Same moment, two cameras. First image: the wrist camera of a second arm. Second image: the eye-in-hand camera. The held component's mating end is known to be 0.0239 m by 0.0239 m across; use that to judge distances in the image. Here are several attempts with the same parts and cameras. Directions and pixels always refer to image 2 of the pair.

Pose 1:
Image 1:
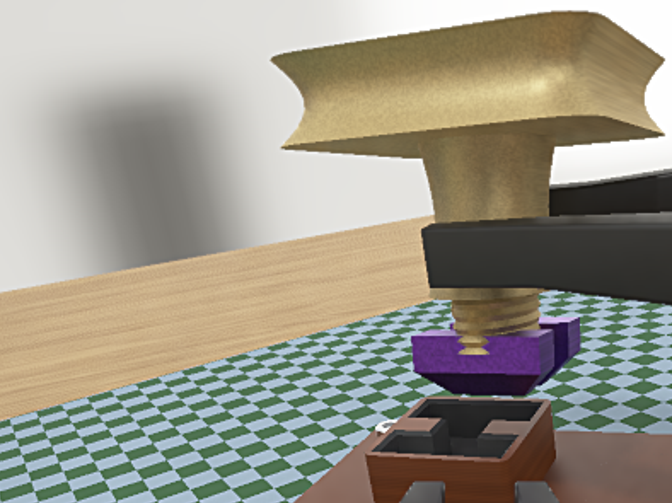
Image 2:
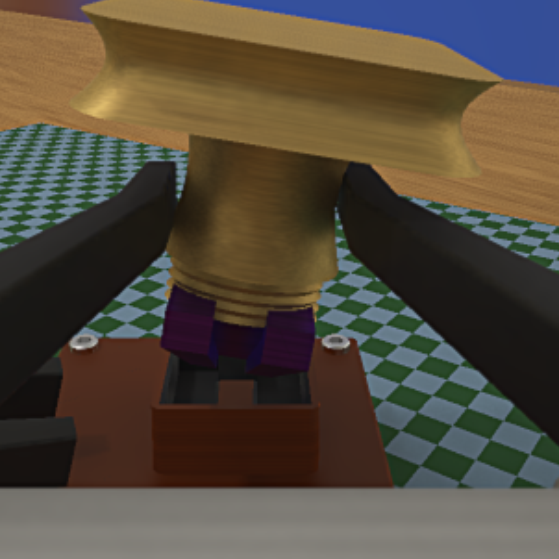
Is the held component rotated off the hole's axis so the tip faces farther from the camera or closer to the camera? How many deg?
farther, 1°
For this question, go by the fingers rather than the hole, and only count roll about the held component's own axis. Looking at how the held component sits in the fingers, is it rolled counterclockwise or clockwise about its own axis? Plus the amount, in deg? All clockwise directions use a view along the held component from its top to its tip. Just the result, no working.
clockwise, 1°
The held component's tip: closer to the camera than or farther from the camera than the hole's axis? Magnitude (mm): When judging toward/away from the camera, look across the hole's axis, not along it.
closer, 9.8 mm
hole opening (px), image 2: (237, 364)

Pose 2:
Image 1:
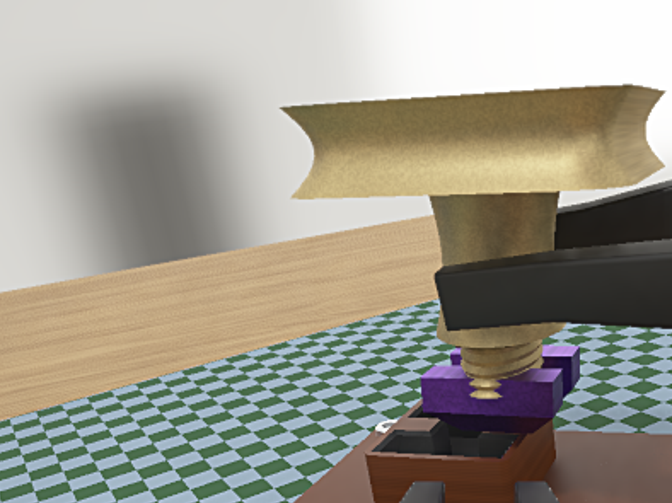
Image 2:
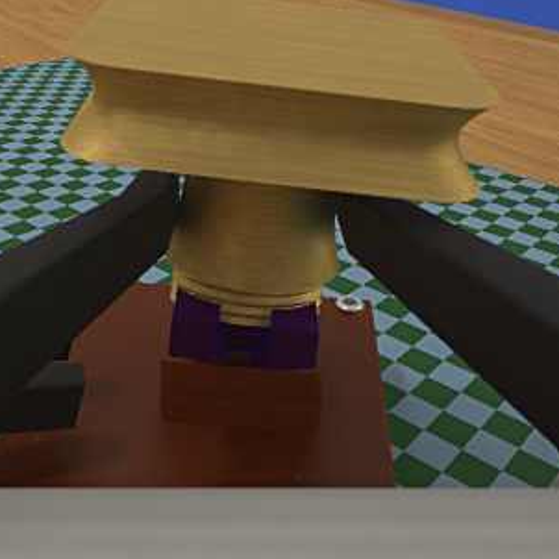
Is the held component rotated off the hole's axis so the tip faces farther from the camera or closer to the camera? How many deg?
farther, 3°
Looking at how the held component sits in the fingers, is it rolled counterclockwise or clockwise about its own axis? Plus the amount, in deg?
0°
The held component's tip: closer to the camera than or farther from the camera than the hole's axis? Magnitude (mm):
closer, 9.9 mm
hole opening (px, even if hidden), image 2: (247, 321)

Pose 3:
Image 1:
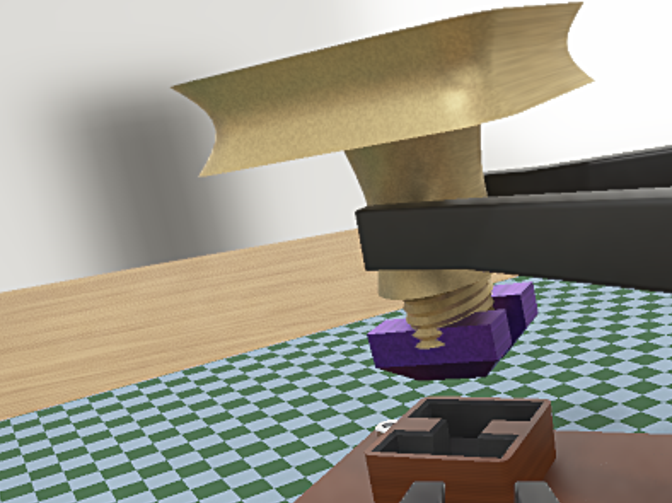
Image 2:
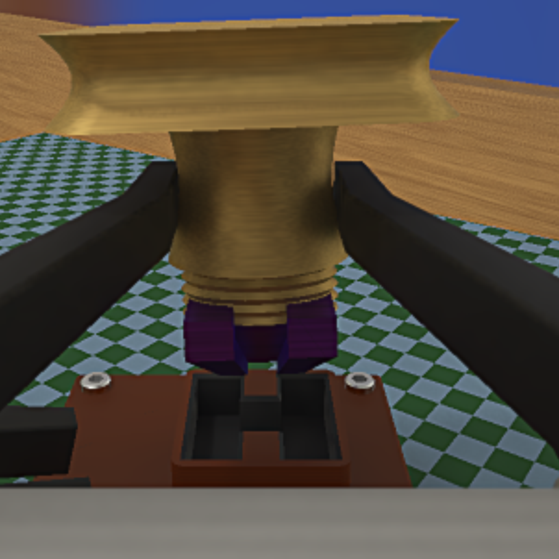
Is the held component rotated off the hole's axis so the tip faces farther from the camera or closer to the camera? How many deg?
closer, 4°
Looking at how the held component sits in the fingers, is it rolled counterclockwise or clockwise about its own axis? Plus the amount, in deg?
0°
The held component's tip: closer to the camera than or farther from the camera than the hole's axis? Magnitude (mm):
closer, 2.6 mm
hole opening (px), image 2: (260, 412)
